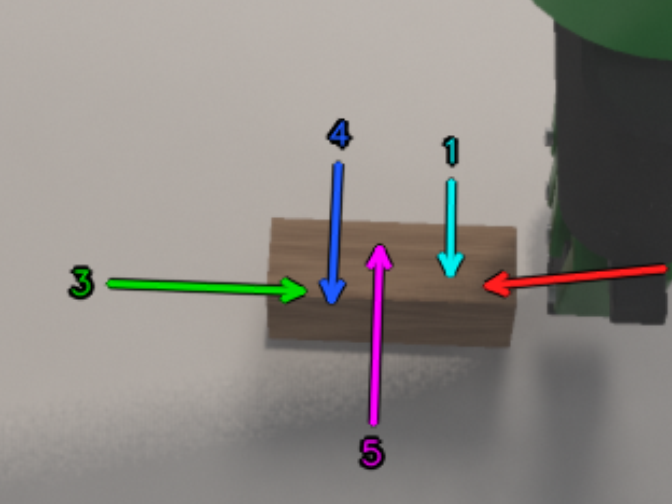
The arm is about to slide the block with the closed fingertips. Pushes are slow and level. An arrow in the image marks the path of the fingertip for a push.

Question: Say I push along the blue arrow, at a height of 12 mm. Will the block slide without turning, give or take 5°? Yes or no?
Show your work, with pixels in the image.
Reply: The push goes from (338, 165) to (331, 299).
In the image, it goes mostly down.
The center of mass is at (391, 283).
The push's line passes left of the center of mass.
Pushing down, left of the center of mass, turns it counterclockwise.
Answer: No
